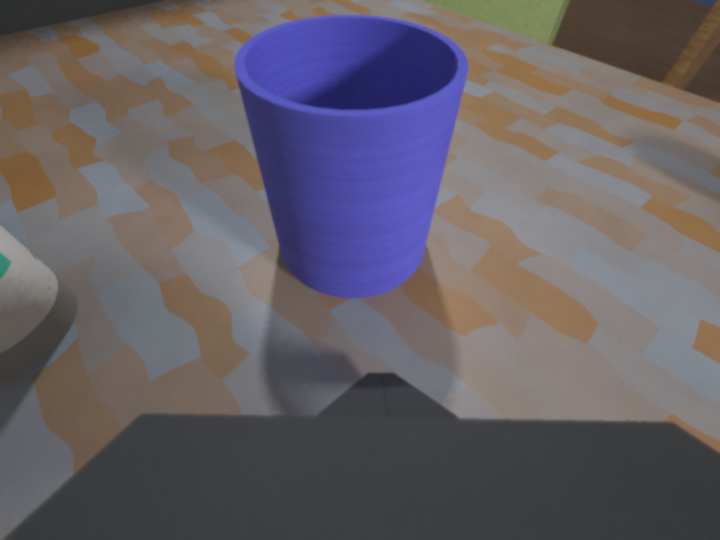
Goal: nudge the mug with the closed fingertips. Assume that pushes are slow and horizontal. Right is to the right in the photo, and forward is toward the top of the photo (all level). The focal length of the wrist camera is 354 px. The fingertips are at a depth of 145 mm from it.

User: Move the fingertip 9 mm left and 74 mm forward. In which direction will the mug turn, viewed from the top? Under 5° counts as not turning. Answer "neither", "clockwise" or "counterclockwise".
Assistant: neither
